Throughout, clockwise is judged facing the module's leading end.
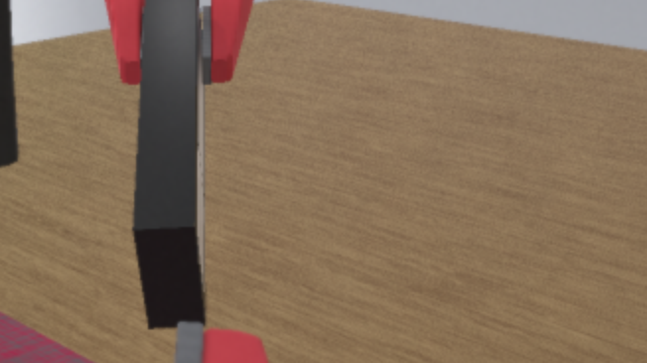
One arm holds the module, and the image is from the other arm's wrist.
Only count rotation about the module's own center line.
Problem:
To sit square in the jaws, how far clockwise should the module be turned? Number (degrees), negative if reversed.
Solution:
3
